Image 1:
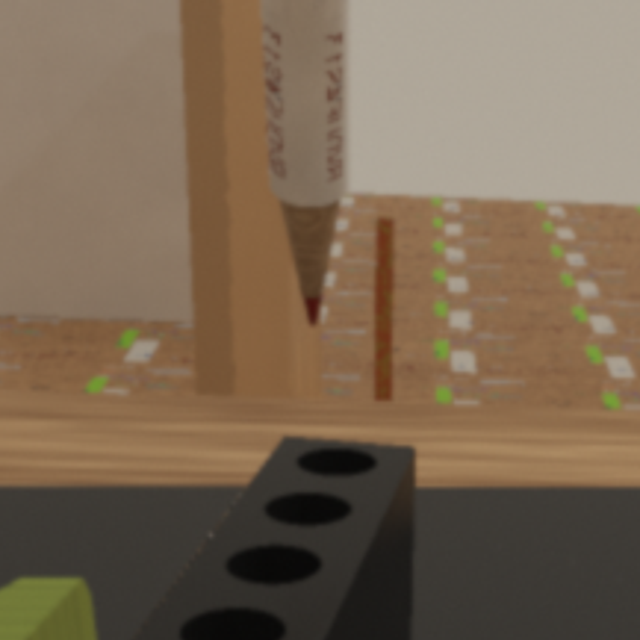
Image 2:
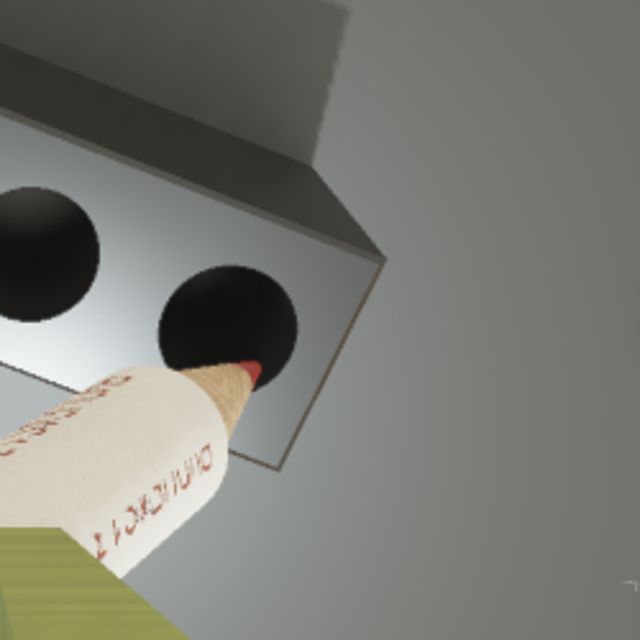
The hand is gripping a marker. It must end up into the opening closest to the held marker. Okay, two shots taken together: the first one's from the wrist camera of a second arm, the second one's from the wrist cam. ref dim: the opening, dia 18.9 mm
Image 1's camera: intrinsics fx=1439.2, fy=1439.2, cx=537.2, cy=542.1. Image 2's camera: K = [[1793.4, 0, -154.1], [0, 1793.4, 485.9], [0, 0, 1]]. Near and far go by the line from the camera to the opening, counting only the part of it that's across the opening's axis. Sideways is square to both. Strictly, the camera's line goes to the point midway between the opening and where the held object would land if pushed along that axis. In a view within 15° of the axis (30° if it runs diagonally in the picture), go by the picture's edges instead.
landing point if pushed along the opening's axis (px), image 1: [313, 464]
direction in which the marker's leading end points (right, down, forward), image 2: [0.47, -0.26, 0.84]
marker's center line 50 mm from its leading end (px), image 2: [104, 477]
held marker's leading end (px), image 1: [312, 324]
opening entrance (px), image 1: [336, 461]
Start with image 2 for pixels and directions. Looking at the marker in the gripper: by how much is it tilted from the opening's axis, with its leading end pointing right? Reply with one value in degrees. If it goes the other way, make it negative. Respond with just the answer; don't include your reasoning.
+20
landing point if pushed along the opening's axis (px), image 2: [221, 292]
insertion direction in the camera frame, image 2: [0.08, -0.36, 0.93]
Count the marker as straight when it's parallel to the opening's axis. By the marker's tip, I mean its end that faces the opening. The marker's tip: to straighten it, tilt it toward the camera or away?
Toward, by 14°.
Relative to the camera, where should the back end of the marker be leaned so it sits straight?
Away from the camera
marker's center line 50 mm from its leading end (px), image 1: [308, 127]
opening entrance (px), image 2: [227, 332]
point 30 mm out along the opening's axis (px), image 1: [336, 338]
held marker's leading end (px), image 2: [253, 368]
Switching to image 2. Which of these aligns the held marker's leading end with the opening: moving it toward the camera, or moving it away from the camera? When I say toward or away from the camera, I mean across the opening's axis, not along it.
away
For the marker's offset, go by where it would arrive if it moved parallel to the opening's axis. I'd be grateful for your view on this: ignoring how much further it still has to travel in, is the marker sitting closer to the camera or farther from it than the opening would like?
closer
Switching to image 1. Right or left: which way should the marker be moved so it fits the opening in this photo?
right
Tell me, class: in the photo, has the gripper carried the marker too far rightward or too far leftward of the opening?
It has carried it too far leftward.
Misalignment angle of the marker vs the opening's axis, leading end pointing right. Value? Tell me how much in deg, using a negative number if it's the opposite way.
0
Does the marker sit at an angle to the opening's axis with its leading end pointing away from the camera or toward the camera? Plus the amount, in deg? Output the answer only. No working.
away, 24°
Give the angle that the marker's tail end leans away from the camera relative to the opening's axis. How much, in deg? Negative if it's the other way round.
-24
